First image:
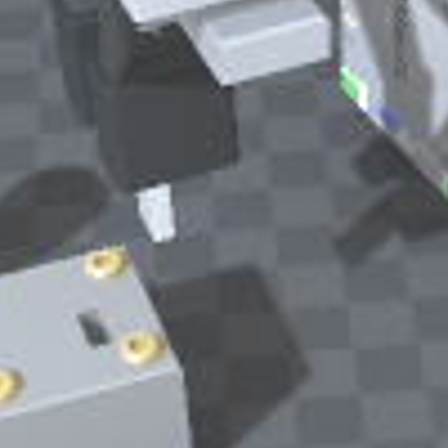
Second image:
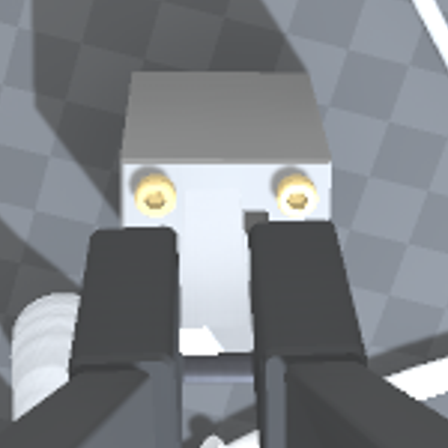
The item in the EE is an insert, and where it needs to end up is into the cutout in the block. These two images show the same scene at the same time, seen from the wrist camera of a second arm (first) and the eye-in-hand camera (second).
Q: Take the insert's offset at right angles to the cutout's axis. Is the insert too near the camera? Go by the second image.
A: Yes
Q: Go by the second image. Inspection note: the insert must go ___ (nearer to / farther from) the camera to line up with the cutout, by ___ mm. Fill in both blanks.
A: Farther from, 13.9 mm
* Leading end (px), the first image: (157, 224)
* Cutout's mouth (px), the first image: (94, 327)
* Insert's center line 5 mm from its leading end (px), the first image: (154, 200)
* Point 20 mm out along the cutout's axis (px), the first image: (79, 234)
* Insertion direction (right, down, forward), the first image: [0.03, 0.68, 0.74]
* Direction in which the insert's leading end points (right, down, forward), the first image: [0.03, 0.68, 0.74]
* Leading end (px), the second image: (211, 200)
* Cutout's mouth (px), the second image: (241, 222)
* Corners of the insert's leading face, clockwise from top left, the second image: (182, 190), (240, 188), (241, 209), (182, 212)
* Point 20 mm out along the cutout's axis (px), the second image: (249, 319)
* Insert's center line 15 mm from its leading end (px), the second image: (214, 277)
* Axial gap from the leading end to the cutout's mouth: 13.7 mm
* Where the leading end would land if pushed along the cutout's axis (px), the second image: (209, 144)
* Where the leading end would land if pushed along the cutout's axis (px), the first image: (164, 287)
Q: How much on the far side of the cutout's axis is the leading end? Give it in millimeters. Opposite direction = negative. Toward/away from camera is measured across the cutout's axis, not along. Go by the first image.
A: 7.5
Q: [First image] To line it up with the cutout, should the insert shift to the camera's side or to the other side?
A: the camera's side
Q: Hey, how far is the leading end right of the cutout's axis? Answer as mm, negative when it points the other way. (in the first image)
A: 12.4
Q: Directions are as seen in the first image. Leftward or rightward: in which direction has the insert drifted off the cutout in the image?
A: Rightward
